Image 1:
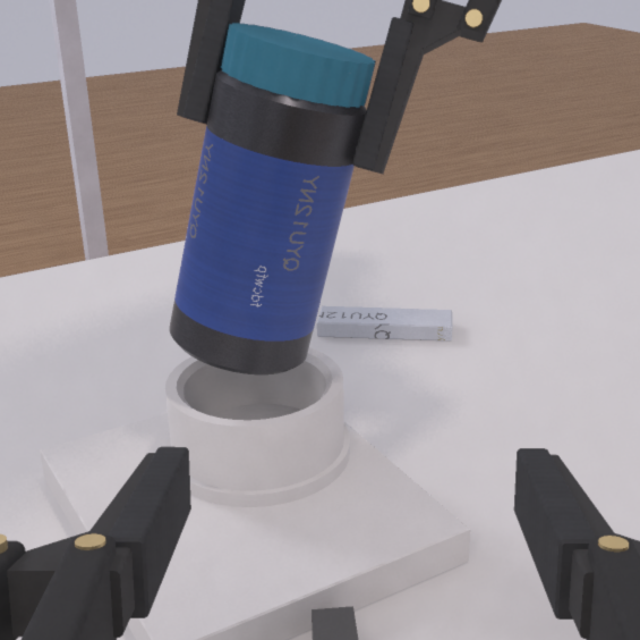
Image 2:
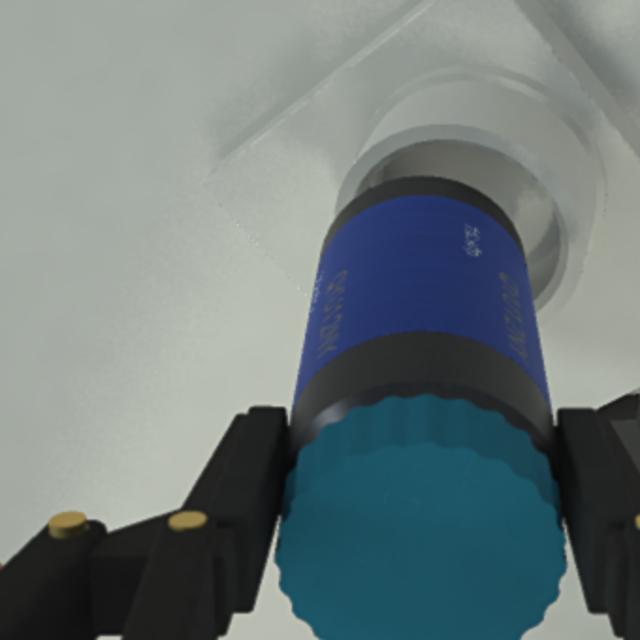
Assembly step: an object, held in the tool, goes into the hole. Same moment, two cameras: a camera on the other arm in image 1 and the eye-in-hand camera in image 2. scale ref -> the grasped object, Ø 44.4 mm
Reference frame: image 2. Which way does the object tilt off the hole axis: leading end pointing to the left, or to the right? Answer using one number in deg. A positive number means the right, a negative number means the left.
-11

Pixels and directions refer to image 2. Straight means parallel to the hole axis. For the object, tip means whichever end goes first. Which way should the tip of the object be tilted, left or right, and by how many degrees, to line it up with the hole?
Right, 11 degrees

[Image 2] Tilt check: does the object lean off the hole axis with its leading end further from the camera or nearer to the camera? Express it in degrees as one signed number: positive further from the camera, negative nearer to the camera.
10
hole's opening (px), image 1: (254, 380)
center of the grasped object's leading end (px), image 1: (238, 345)
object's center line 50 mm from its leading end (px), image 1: (270, 195)
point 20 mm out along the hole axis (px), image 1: (251, 324)
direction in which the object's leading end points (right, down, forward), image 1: [-0.24, 0.89, 0.38]
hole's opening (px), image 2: (456, 241)
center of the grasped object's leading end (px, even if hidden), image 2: (422, 267)
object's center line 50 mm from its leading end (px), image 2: (422, 393)
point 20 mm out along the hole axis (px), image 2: (436, 289)
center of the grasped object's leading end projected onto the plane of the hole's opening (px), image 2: (435, 238)
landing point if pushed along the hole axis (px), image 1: (240, 379)

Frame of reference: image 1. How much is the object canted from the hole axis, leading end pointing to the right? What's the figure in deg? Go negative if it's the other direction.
-15

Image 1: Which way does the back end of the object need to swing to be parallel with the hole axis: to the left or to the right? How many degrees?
left, 15 degrees
